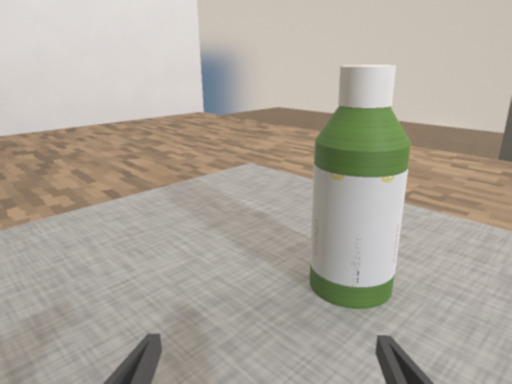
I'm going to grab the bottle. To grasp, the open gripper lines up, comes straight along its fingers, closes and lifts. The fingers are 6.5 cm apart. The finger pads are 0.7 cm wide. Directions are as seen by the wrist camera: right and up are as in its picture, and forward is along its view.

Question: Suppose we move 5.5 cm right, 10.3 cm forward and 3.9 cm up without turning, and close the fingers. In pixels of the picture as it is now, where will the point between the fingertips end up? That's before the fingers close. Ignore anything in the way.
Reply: (357, 203)

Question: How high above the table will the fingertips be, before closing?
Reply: 5.8 cm

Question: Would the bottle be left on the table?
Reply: No

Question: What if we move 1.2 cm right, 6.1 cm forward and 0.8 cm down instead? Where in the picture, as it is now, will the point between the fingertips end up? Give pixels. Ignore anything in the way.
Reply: (290, 308)

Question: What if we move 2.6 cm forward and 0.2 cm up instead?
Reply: (265, 309)
